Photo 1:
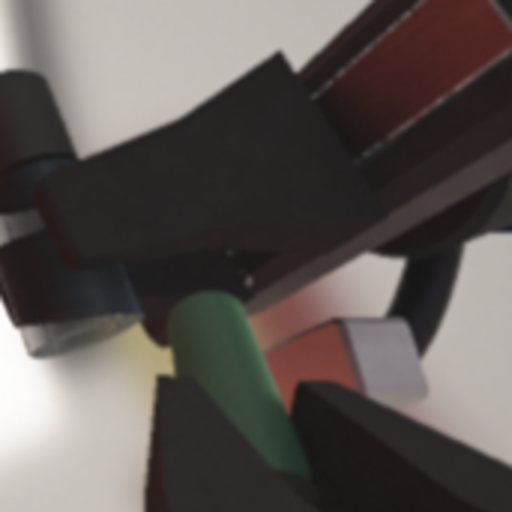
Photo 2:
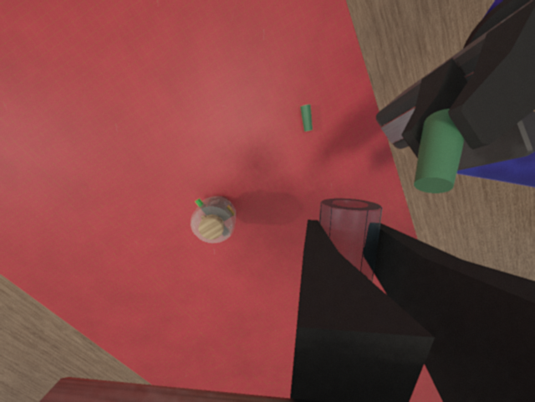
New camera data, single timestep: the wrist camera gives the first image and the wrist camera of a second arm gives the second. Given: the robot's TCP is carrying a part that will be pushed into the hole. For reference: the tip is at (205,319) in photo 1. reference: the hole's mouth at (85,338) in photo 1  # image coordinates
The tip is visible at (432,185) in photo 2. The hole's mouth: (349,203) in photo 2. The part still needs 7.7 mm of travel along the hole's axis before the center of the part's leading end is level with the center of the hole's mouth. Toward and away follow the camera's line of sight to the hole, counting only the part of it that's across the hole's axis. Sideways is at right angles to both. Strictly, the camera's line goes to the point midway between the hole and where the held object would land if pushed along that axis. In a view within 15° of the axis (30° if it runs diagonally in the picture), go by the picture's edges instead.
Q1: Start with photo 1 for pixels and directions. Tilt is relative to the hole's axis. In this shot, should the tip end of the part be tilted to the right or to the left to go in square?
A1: It should be tilted to the left.
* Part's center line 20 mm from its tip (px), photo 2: (440,143)
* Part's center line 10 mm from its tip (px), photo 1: (218,368)
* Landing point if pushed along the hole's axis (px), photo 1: (185,273)
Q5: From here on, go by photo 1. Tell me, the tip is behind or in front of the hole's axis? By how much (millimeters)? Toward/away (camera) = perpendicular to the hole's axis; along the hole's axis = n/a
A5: 21.2 mm in front
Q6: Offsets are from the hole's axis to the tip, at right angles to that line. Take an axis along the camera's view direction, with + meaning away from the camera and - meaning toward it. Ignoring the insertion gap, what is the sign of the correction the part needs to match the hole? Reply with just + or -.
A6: +
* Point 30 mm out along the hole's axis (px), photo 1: (143,493)
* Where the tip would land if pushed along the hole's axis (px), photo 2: (428,205)
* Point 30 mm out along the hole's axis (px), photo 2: (357,124)
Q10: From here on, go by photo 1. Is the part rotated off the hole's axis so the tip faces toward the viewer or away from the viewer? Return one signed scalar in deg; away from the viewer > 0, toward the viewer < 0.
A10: 36
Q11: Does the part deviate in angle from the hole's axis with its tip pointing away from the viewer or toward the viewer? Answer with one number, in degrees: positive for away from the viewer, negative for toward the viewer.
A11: 36
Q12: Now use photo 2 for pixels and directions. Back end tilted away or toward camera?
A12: away
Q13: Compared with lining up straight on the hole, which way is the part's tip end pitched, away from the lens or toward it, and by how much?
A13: Toward the lens, 37°
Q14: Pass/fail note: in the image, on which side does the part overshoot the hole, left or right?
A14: Right
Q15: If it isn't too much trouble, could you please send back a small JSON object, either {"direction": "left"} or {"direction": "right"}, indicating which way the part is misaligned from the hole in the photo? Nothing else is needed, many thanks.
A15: {"direction": "right"}
